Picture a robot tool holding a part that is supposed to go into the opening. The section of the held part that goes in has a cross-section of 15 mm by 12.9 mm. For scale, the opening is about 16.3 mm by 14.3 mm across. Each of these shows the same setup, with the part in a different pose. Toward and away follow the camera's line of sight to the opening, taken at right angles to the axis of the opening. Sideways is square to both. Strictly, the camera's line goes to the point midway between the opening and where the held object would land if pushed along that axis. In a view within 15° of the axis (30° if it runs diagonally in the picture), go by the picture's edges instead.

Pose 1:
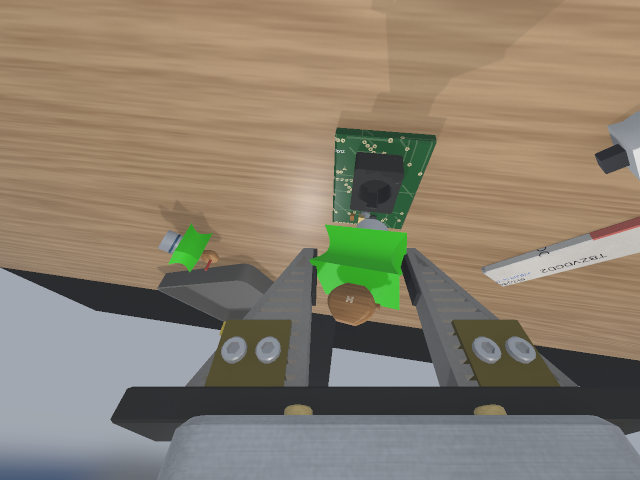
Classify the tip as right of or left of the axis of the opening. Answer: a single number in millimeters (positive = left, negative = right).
0.2
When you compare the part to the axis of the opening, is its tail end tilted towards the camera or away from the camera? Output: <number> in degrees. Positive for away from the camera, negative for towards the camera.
-1.6
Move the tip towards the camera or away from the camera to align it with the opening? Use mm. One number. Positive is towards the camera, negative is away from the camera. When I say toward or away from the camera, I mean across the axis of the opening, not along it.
3.9
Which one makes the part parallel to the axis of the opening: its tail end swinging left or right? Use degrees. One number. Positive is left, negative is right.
-10.8

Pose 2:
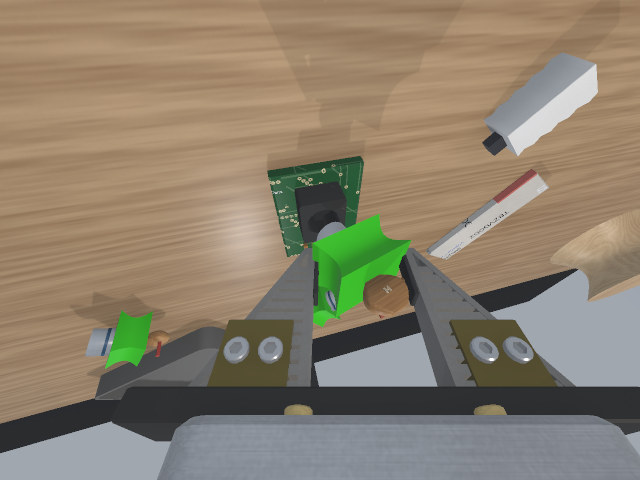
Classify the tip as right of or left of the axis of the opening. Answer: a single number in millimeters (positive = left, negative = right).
-0.7
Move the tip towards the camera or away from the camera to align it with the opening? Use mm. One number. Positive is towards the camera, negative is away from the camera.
-2.5
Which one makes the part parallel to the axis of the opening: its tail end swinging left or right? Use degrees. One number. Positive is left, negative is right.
19.1

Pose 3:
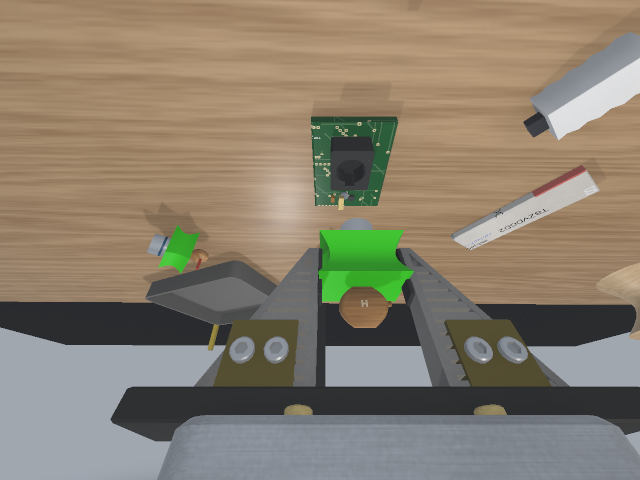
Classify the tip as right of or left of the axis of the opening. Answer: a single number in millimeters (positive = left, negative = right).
0.0
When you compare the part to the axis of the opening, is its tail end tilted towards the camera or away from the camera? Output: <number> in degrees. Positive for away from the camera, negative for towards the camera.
0.0
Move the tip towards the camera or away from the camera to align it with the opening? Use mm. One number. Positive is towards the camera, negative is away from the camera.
0.0
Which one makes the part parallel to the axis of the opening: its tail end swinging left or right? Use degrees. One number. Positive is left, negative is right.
0.0

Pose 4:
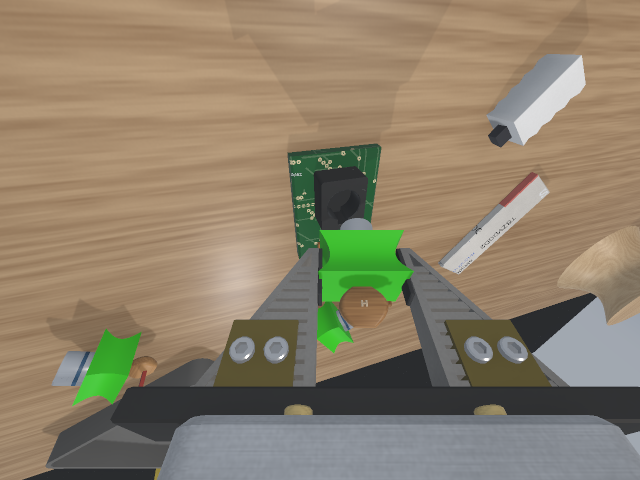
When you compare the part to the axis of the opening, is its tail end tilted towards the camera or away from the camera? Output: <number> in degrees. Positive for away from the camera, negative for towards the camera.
4.7
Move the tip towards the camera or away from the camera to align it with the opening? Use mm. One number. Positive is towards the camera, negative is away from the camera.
5.2
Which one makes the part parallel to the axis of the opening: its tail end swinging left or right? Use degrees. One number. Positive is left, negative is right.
-22.3

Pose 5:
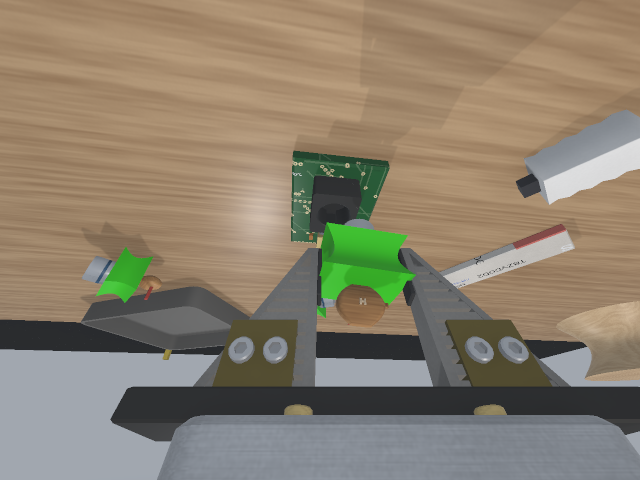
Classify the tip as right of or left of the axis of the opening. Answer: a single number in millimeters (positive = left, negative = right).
-9.7
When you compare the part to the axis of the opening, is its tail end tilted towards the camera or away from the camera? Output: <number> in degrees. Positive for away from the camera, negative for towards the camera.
-1.9
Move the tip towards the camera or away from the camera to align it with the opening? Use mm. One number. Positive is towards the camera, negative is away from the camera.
-0.2
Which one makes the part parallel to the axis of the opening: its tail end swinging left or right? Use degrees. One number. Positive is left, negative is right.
-3.5

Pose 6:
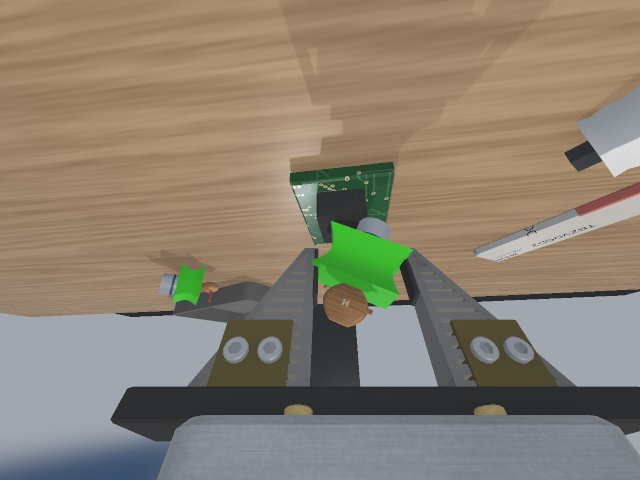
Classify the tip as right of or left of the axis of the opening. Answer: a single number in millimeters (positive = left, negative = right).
-12.9
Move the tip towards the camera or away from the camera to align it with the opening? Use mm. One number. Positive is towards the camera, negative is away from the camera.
-4.3
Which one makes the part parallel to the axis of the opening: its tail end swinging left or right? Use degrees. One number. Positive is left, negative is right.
-24.5

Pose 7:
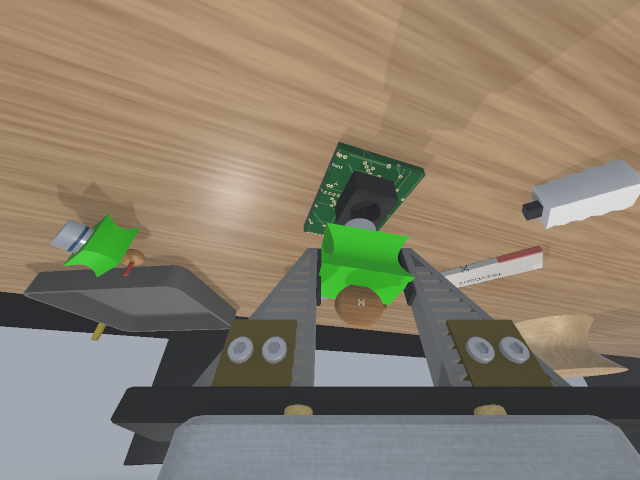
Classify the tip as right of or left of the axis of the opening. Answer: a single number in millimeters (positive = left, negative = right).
3.0
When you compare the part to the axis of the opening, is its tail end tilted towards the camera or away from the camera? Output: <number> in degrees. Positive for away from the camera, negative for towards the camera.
-2.4
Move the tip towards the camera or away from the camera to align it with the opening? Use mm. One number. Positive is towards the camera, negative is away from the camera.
-2.6
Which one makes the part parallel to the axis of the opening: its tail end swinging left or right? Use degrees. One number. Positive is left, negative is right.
-4.9

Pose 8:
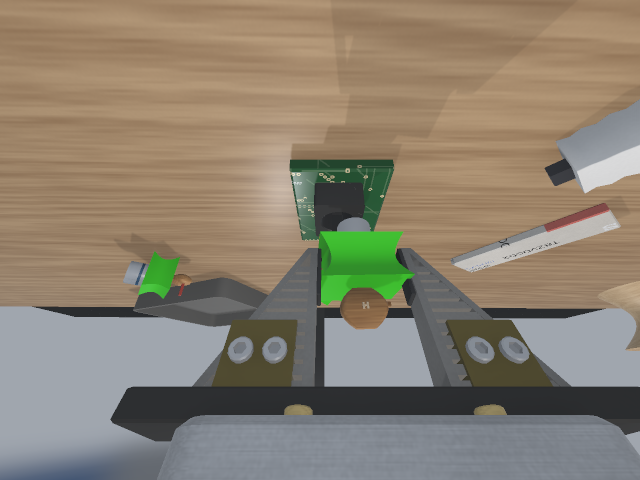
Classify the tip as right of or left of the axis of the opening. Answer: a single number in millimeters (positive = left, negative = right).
-5.9
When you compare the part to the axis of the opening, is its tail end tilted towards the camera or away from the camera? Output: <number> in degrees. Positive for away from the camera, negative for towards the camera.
-2.1
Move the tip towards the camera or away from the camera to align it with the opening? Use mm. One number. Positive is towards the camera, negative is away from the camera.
-2.6
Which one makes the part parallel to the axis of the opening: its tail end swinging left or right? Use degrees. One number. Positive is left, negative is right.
3.2
